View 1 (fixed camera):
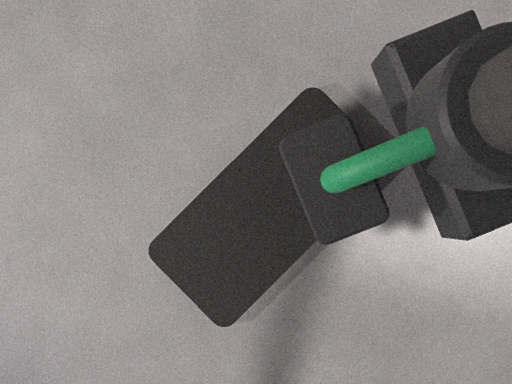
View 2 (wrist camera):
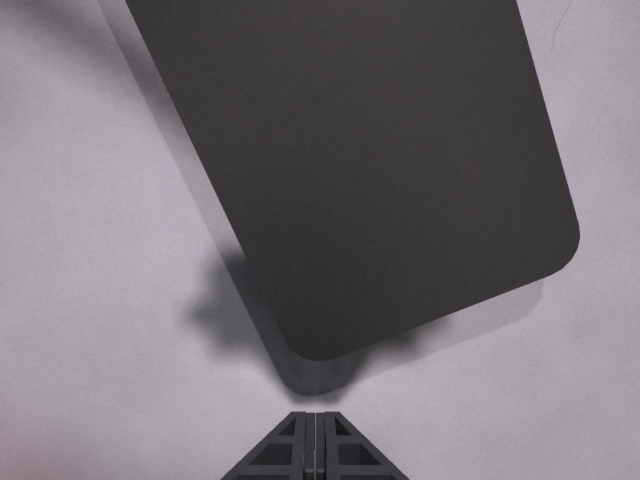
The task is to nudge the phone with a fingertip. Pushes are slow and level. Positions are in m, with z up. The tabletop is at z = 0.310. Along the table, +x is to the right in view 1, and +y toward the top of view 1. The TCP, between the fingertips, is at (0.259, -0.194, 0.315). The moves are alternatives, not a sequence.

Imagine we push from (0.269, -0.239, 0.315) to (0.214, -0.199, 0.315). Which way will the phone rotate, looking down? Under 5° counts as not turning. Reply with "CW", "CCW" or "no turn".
CCW

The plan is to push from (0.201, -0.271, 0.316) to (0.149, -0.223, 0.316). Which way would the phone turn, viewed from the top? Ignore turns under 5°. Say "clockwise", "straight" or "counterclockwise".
straight

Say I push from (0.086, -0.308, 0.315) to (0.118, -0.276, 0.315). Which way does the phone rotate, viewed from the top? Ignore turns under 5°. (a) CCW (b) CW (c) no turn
c

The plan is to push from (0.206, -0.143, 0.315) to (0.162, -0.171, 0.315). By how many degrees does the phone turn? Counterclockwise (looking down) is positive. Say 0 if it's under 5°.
14

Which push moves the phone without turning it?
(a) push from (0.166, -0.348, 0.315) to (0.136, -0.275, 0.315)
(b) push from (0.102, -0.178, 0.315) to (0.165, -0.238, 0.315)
(b)

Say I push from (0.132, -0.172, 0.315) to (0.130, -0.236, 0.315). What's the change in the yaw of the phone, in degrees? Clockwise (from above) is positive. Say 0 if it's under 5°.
-18
